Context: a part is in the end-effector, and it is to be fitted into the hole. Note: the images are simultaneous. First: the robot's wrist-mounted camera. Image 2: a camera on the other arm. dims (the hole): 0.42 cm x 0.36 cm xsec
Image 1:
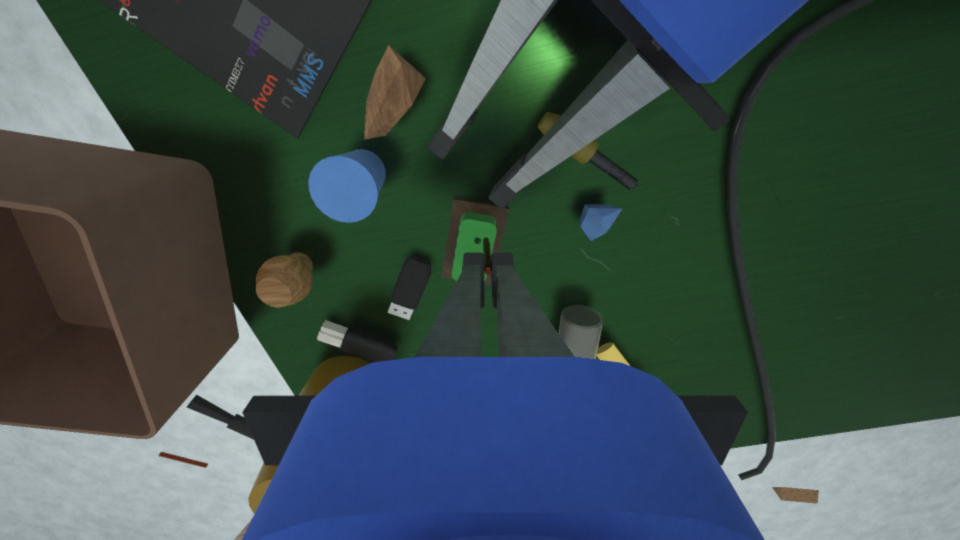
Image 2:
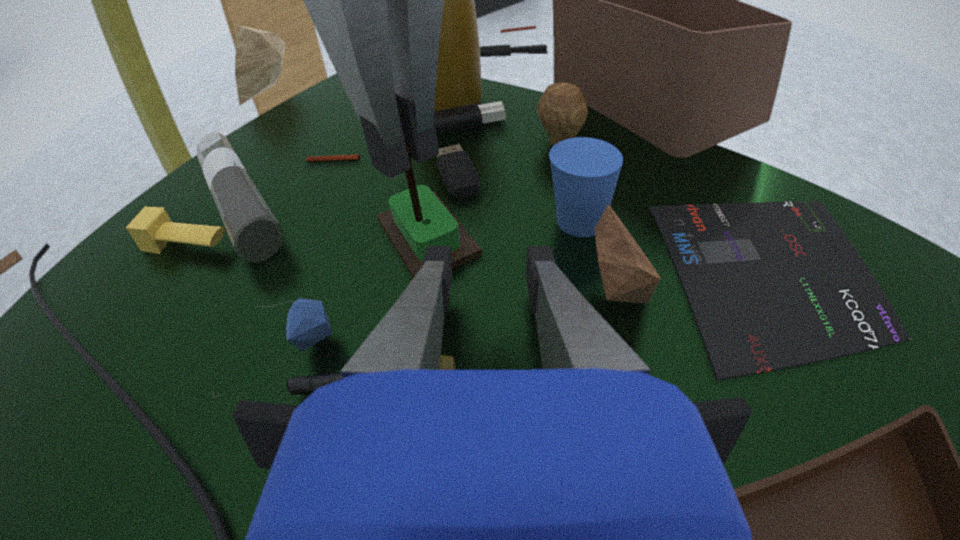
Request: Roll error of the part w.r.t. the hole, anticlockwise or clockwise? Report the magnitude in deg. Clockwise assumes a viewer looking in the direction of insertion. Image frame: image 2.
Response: Hard to tell from this view: somewhere between 11° clockwise and 28° anticlockwise. A closer look or another angle would help.

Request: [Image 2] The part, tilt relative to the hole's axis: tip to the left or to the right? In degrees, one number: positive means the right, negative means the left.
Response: 0

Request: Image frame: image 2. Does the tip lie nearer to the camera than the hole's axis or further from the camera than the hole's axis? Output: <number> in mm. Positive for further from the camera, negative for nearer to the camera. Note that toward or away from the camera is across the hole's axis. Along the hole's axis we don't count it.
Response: -4.5

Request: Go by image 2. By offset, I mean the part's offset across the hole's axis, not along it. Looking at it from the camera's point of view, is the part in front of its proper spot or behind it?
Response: front

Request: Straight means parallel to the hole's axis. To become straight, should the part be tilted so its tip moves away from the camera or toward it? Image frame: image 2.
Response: It should be tilted so its tip moves toward the camera.
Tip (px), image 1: [486, 240]
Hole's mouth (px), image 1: [477, 240]
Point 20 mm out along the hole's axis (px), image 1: [477, 257]
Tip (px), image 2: [419, 219]
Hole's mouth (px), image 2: [426, 221]
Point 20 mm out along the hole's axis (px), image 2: [418, 182]
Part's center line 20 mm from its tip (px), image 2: [411, 180]
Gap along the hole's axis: 5.4 mm
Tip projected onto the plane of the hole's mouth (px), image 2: [421, 230]
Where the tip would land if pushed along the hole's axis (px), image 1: [485, 235]

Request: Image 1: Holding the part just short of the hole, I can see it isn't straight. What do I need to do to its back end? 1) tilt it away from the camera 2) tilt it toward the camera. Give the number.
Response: 1

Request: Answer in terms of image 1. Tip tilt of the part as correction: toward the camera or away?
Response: As correction, the tip should be tilted 2° toward the camera.
